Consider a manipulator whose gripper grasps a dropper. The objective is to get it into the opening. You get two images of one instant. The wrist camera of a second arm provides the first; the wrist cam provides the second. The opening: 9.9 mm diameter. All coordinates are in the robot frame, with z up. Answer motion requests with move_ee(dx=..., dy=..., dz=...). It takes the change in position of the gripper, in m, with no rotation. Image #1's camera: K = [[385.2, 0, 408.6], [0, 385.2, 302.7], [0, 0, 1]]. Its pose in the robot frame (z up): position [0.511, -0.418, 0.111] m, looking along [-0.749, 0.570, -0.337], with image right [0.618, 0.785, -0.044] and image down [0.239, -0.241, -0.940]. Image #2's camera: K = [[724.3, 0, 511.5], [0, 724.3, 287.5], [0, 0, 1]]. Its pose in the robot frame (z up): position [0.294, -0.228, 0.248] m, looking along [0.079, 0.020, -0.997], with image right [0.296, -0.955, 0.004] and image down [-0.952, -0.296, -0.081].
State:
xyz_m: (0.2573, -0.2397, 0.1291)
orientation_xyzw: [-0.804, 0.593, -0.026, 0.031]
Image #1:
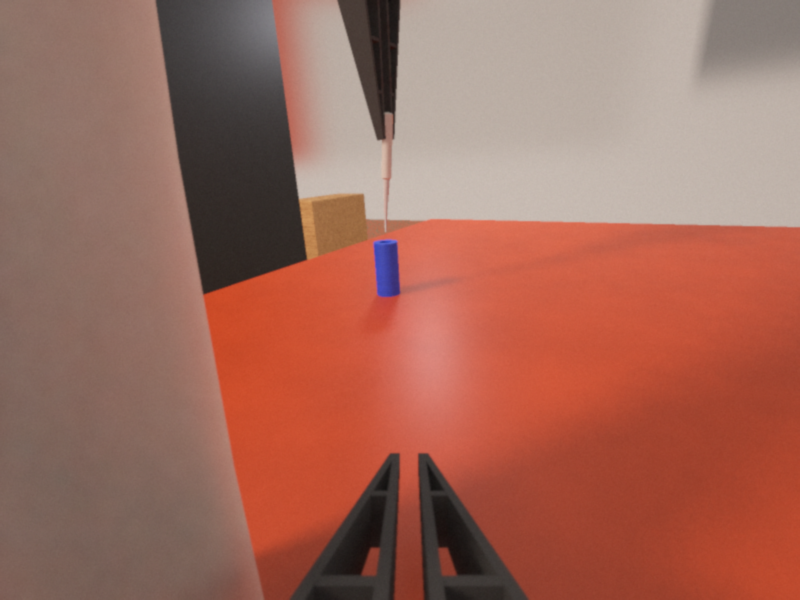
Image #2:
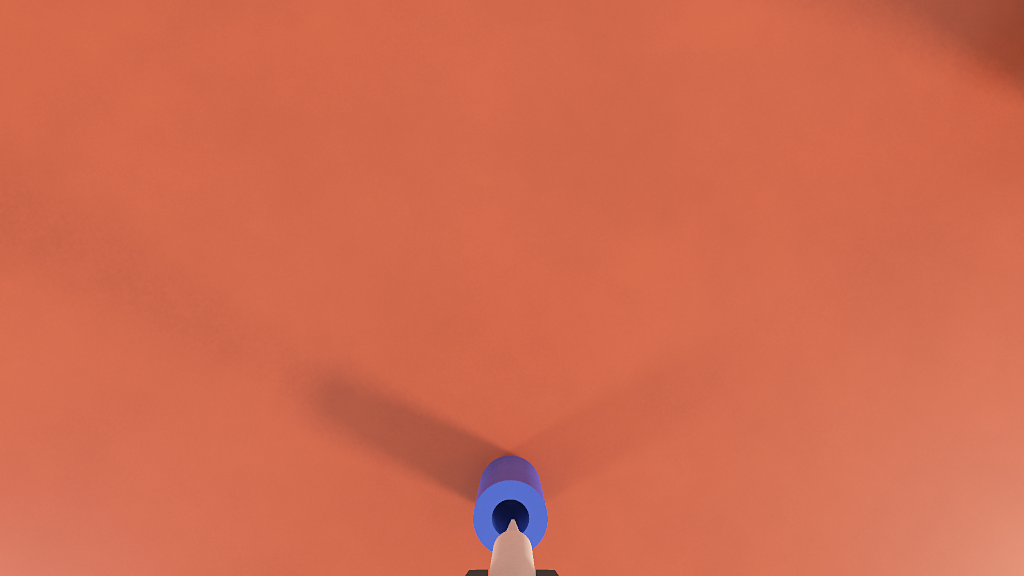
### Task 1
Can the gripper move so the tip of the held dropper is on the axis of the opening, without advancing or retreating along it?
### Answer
move_ee(dx=-0.0014, dy=0.0002, dz=0.0000)
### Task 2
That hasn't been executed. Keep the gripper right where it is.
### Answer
move_ee(dx=0.0000, dy=0.0000, dz=0.0000)
